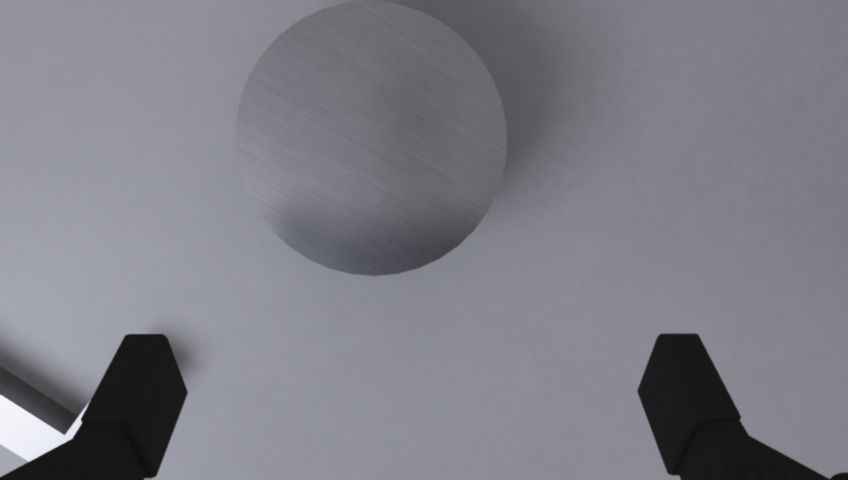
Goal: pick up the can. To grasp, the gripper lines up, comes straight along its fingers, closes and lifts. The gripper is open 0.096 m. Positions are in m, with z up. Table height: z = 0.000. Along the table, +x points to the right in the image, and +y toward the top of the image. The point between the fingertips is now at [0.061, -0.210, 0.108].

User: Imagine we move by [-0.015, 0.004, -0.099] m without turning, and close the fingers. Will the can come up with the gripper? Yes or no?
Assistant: No
